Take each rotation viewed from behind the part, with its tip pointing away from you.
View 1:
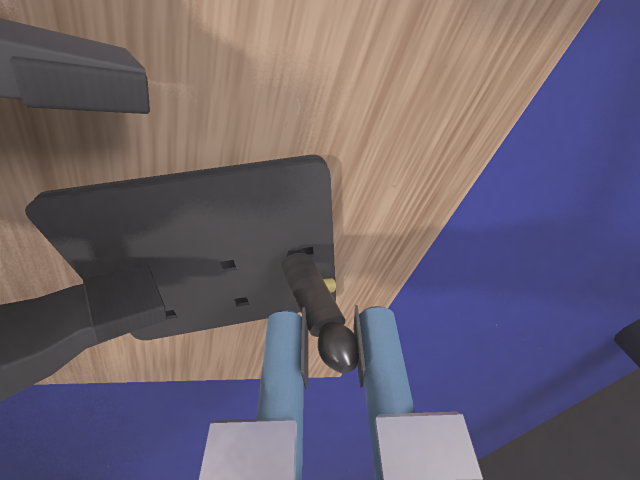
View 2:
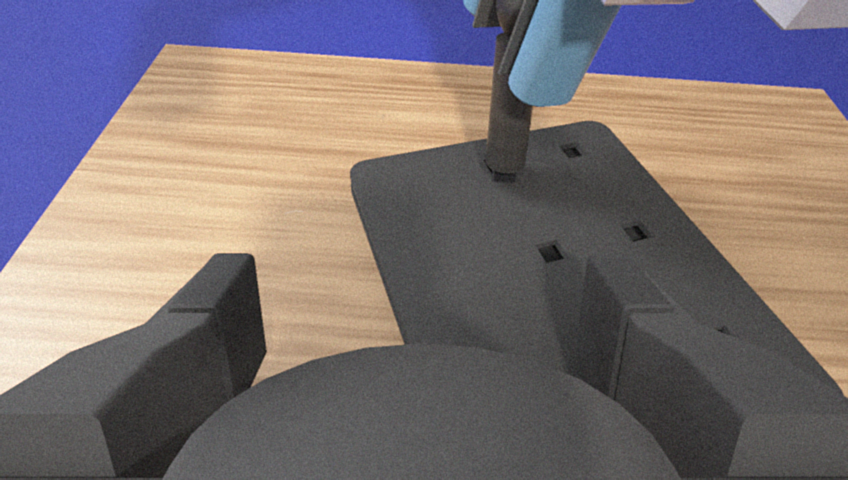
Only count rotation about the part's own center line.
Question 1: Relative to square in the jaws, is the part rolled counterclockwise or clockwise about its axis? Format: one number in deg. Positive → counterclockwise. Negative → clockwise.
-20.7
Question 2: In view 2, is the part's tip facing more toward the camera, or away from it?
away
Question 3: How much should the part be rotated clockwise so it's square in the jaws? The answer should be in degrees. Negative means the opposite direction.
-20.7
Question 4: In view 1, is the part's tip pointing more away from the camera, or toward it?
away
